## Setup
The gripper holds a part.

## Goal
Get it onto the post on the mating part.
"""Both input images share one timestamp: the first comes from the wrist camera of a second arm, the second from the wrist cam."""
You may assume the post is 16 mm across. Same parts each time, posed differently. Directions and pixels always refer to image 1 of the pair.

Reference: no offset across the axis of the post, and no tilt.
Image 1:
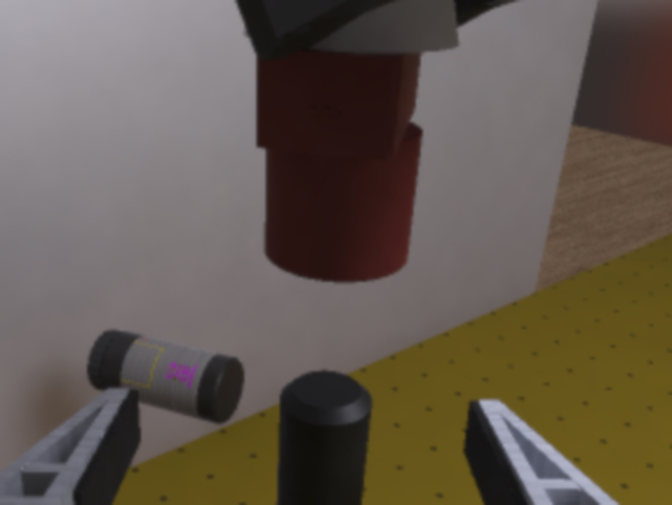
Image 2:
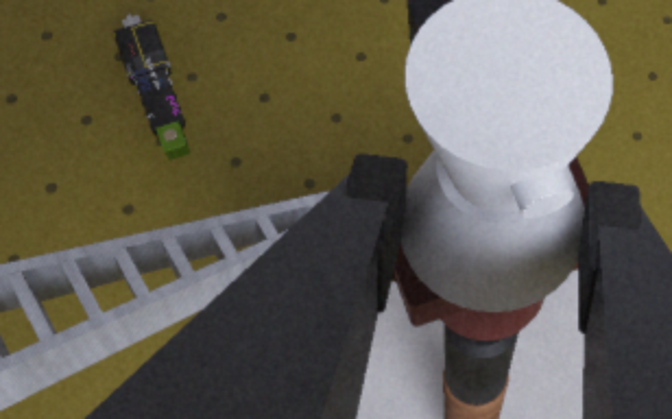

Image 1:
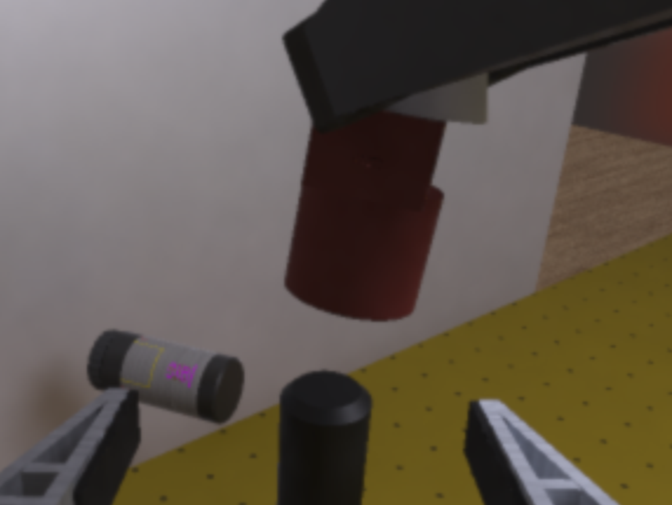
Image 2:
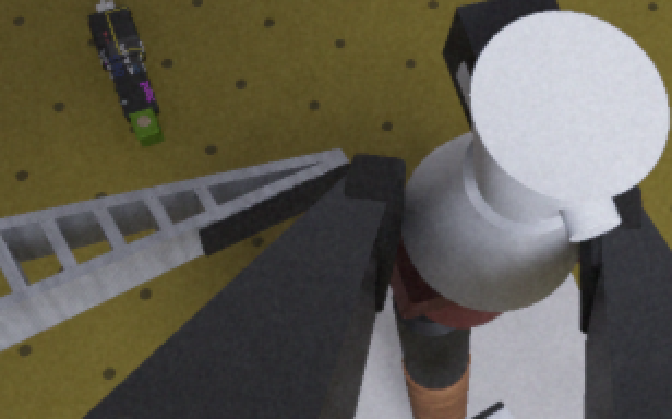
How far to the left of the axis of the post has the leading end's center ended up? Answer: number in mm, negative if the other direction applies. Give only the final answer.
-2.6
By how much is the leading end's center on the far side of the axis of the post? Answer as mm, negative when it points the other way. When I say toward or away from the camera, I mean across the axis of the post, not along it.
+4.9
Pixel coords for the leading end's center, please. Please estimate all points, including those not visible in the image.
(349, 294)
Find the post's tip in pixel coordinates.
(326, 388)
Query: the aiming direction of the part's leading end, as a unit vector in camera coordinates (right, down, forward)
[-0.18, 0.90, 0.40]

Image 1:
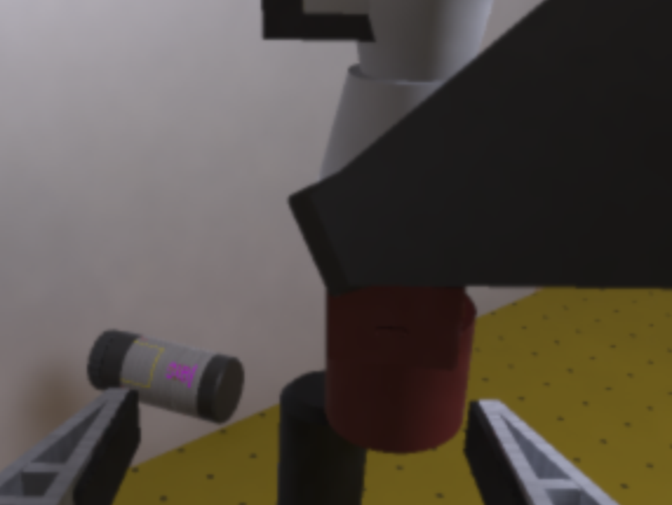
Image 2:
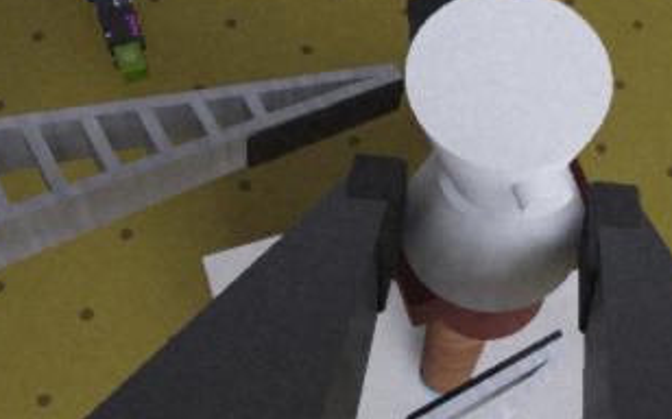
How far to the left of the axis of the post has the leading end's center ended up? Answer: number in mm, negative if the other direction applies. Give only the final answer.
-11.4
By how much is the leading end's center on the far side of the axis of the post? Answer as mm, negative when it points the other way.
-6.1
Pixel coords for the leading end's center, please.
(393, 411)
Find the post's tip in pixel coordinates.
(326, 388)
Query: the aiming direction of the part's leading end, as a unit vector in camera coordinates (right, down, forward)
[0.01, 0.85, 0.52]

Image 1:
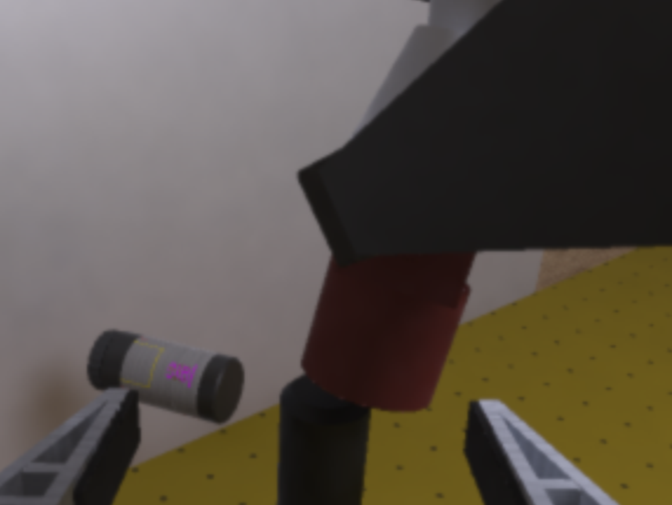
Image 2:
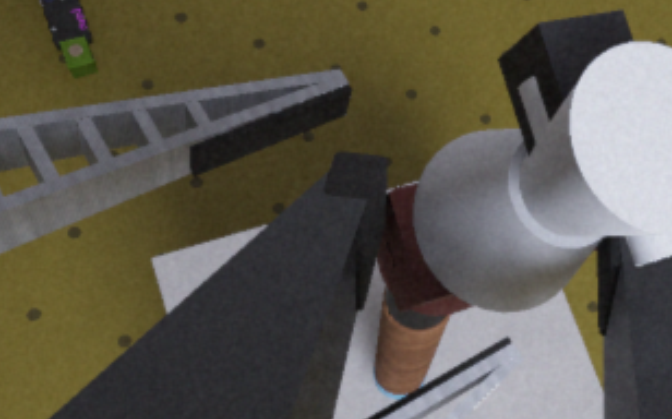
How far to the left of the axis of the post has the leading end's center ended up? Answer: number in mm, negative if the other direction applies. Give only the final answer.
-6.3
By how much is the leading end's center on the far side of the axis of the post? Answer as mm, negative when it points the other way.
-4.1
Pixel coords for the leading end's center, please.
(365, 380)
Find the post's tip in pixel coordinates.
(326, 388)
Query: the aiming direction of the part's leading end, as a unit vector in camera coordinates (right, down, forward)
[-0.26, 0.91, 0.33]

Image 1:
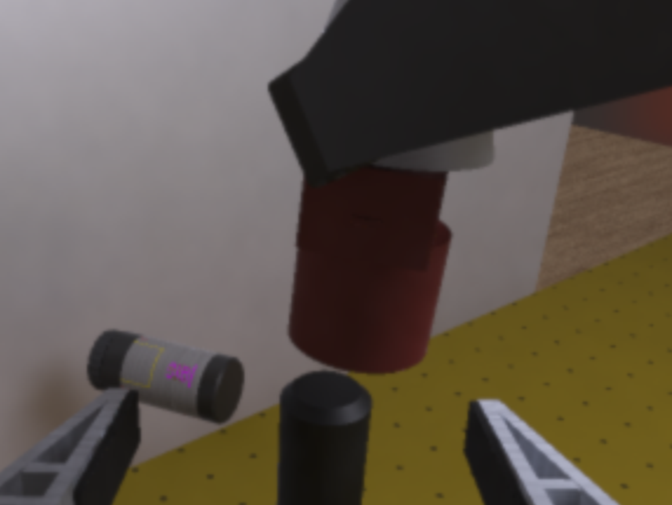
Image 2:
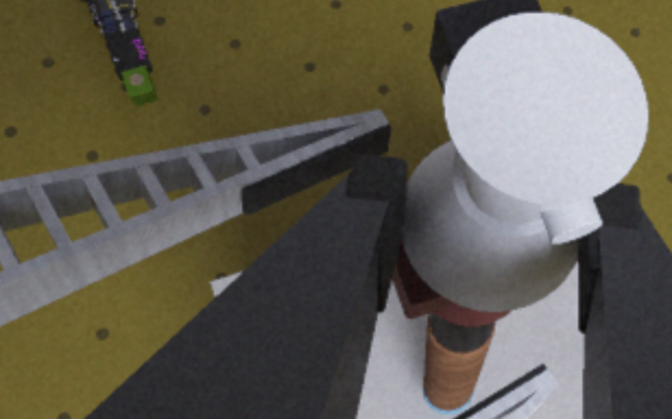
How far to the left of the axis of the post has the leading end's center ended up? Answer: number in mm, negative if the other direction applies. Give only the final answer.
-4.3
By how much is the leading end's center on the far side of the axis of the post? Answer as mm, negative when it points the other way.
-3.8
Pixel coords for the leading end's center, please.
(357, 339)
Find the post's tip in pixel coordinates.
(326, 388)
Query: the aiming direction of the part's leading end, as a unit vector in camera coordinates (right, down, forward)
[-0.11, 0.87, 0.47]

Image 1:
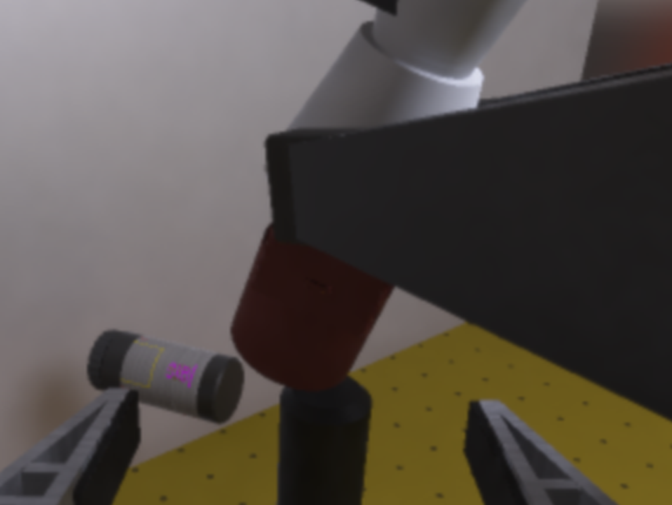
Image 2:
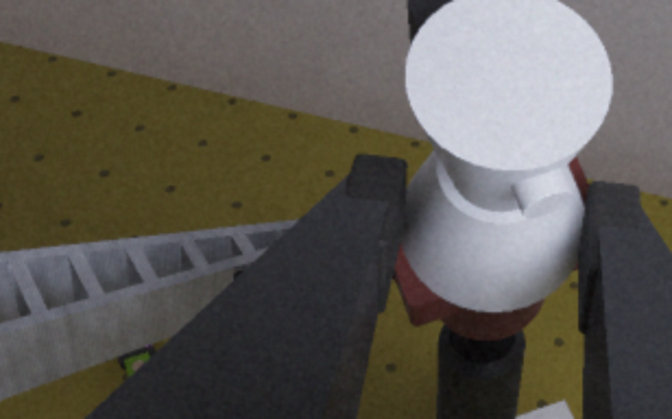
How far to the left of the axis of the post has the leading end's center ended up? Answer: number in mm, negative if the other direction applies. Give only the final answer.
+6.4
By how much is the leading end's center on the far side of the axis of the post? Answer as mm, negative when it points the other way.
+4.6
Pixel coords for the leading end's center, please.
(292, 344)
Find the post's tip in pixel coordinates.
(326, 388)
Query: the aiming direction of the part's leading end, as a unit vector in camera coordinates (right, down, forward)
[-0.32, 0.70, 0.63]
